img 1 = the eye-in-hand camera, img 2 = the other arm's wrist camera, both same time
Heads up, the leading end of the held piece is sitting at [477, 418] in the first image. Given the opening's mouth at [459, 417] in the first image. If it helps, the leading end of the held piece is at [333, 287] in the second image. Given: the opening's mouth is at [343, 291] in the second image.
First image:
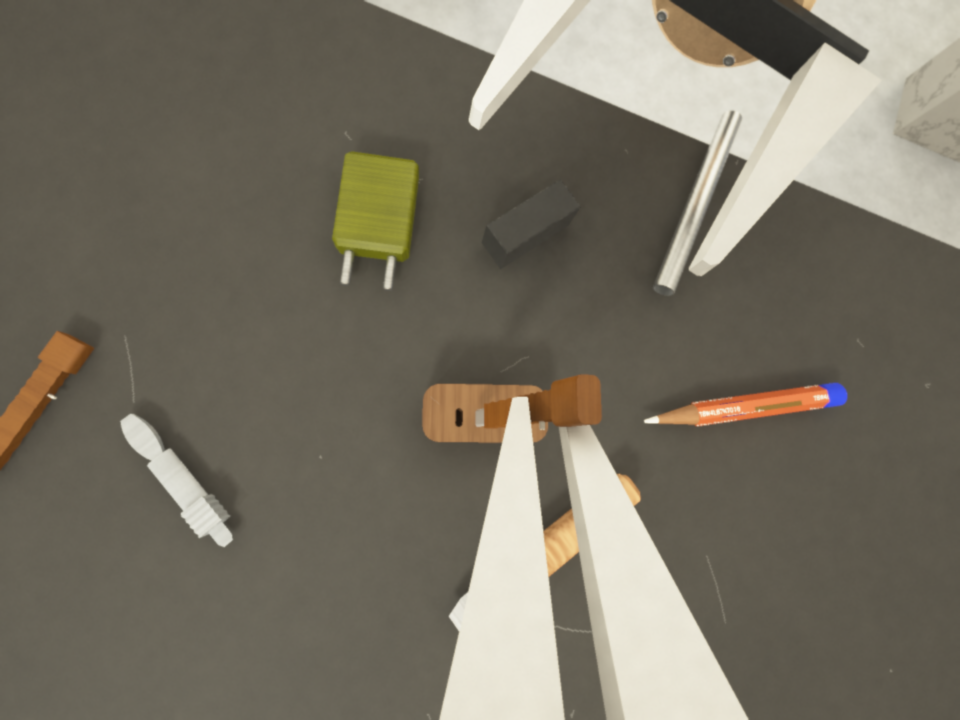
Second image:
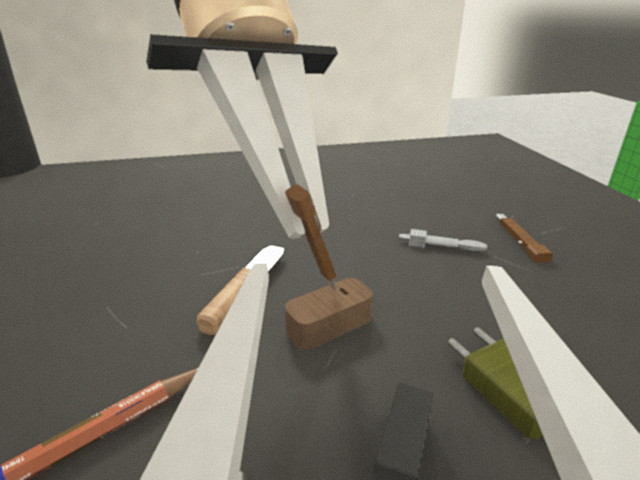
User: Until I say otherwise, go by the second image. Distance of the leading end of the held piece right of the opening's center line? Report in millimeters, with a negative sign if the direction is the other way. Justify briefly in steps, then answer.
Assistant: Tip at [333, 287], opening at [343, 291]
Gap along the axis ≈ 5.5 mm
Pushed straight in, it lands at [333, 294]
Its miss has a component of 10.2 px left
Scale that way ≈ 1.67 px/mm
Offset = 10.2 / 1.67 = 6.1 mm
=> -6.1
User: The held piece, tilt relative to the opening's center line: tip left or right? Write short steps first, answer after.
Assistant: Tip at [333, 287]
50 mm back along its center line: [309, 225]
If it were straight, that would be at [334, 211]
The difference has a component of 24.1 px left
At about 1.9 px/mm, that's 24.1 / 1.9 = 12.7 mm
Its tail end leans asin(12.7 / 50) = 15° that way, so its tip points right
=> right
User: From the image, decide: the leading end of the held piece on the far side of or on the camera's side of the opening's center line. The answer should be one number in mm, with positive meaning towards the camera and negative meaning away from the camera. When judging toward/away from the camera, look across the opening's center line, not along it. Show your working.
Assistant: Tip at [333, 287], opening at [343, 291]
Gap along the axis ≈ 5.5 mm
Pushed straight in, it lands at [333, 294]
Its miss has a component of 3.9 px towards the camera
Scale that way ≈ 1.01 px/mm
Offset = 3.9 / 1.01 = 3.9 mm
=> 3.9
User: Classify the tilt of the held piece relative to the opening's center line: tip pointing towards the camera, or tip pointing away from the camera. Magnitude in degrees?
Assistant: 14 deg away
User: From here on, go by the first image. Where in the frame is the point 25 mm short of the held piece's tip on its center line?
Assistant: [507, 413]
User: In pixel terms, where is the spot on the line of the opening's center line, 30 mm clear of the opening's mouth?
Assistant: [464, 413]
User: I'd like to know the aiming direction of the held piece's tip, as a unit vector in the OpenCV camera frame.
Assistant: [-0.44, 0.18, 0.88]
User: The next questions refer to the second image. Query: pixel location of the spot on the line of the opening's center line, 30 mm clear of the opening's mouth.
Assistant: [344, 248]
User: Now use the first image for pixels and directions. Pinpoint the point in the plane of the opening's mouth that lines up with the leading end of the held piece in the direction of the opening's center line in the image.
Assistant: [476, 418]
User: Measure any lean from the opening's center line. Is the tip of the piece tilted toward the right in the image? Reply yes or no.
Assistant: no
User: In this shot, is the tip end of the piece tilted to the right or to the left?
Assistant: It's tilted to the left.
